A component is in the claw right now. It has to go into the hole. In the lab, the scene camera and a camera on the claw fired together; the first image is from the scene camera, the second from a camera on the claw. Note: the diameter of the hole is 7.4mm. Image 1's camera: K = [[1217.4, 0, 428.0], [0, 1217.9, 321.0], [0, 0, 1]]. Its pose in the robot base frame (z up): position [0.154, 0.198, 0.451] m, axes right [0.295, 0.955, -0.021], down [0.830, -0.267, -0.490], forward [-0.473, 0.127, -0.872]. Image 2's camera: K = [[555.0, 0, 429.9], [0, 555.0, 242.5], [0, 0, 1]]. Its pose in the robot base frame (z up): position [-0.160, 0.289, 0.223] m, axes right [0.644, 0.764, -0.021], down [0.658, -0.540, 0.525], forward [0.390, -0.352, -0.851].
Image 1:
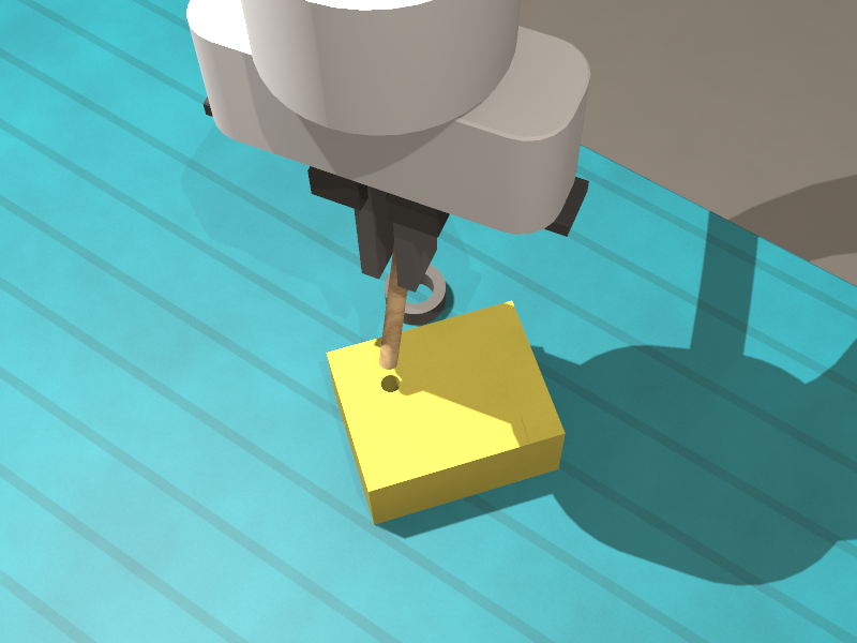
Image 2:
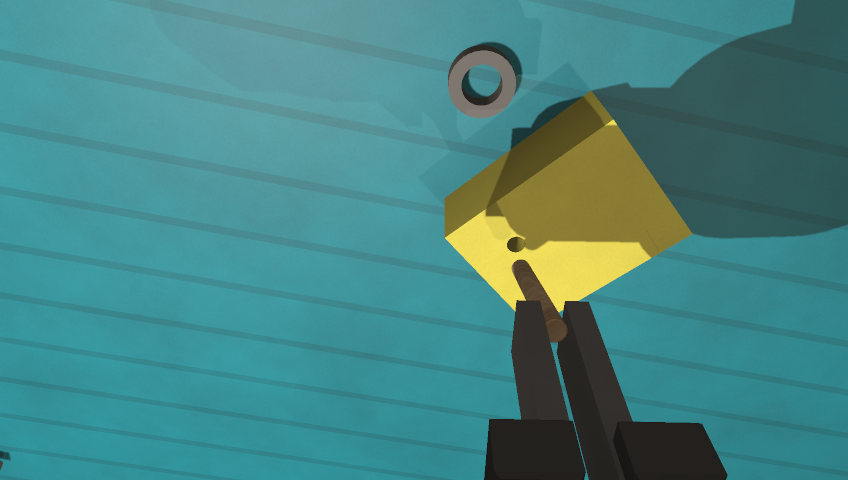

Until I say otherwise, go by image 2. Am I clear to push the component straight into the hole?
Not yet. Swing the component's tail end 5 degrees to the left and 17 degrees away from the viewer, pivoting on its tip. Then push it straight in.
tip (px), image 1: (388, 363)
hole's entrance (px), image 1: (390, 383)
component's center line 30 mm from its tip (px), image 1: (395, 305)
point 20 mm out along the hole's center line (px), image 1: (387, 359)
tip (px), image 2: (520, 268)
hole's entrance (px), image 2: (516, 244)
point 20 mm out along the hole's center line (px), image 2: (522, 273)
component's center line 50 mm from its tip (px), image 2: (547, 316)
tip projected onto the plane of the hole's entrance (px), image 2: (515, 244)
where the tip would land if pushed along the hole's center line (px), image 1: (390, 383)
